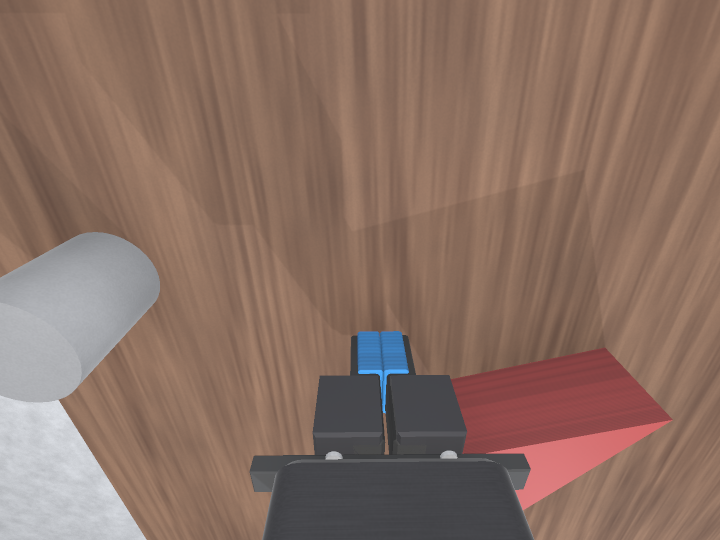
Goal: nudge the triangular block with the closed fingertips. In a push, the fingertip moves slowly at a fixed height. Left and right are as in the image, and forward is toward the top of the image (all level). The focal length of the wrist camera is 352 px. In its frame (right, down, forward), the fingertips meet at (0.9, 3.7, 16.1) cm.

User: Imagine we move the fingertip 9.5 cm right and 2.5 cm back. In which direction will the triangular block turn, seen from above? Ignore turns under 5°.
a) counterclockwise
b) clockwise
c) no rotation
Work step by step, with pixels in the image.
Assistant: The push goes from (379, 351) to (570, 389).
In the image, it goes mostly right.
The center of mass is at (520, 426). Projected to the push's height, it's at (509, 404).
The push's line passes above the center of mass.
Pushing right, above the center of mass, turns it clockwise.
Answer: b
